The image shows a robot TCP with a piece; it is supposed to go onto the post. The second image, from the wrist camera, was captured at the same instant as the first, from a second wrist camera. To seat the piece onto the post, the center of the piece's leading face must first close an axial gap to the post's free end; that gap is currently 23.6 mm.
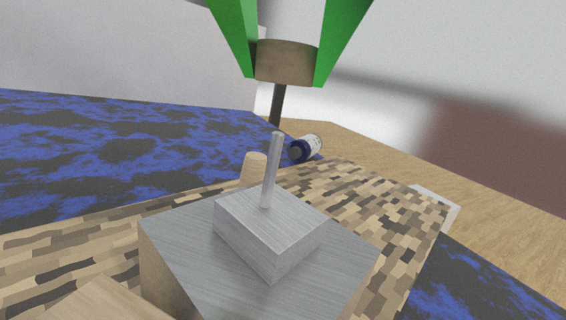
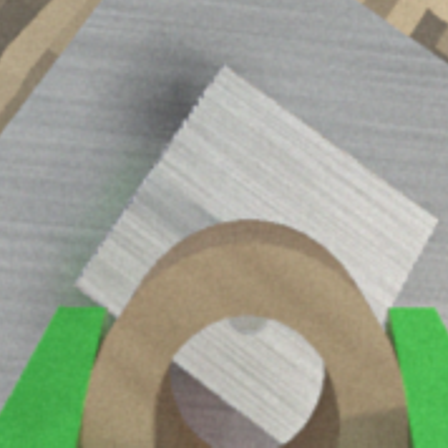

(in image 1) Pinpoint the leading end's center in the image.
[283, 83]

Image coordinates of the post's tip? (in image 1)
[278, 132]

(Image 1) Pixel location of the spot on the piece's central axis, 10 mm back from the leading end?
[286, 60]

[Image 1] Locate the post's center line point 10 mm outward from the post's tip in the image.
[282, 113]

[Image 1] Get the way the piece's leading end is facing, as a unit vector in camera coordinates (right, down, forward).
[-0.12, 0.93, 0.34]

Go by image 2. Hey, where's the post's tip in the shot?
[249, 307]

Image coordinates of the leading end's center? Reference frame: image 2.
[247, 364]

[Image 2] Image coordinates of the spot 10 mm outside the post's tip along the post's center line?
[256, 328]

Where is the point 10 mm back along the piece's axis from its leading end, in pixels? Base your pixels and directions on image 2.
[246, 397]

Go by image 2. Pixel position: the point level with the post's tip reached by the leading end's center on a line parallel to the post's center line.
[233, 308]

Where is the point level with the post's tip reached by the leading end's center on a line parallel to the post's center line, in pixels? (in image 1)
[274, 131]

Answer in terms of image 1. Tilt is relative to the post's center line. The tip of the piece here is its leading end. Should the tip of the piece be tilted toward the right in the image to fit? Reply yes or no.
no

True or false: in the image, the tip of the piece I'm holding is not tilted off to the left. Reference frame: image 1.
True

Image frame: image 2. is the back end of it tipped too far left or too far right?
left

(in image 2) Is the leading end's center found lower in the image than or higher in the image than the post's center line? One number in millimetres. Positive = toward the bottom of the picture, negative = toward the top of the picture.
0.0
